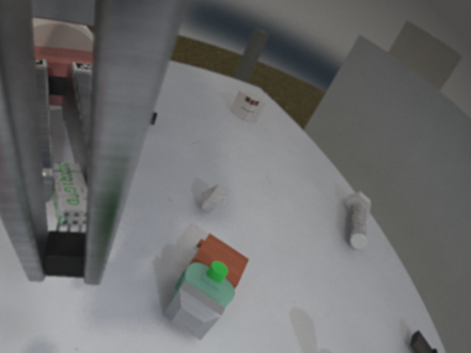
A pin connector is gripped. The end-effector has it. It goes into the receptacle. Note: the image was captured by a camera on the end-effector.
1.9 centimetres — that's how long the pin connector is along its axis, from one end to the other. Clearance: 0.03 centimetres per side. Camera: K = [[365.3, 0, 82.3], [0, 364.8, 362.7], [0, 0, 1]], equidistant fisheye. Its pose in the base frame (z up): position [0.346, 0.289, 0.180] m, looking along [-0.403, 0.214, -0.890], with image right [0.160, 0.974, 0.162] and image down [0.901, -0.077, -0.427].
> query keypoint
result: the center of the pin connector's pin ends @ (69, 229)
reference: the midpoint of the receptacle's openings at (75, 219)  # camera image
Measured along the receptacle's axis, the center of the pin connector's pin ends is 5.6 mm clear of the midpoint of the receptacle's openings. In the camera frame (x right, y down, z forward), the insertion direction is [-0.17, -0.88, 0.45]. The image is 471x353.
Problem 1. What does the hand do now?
Tilt the pin connector's rear end 11° right and 9° to the far side, pivoting on its tip. Turn it 7° clockwise, as seen from its rear end. Shift the pin connector 2.8 mm right and 1.3 mm to the far side. Then push it straight in.

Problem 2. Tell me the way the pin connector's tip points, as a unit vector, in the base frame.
[-0.96, 0.24, -0.13]

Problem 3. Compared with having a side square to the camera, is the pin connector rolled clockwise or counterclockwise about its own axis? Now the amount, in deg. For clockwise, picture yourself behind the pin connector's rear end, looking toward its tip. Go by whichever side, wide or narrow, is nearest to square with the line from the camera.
6° counterclockwise

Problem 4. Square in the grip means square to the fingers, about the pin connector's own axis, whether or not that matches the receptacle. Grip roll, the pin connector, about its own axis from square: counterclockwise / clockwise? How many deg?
0°

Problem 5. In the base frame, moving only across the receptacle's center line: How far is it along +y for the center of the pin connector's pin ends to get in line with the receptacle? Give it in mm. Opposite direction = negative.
3.1
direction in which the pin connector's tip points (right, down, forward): [0.05, -0.83, 0.56]
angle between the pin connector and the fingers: 71°
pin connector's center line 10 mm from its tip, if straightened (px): (74, 250)
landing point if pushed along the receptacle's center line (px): (67, 218)
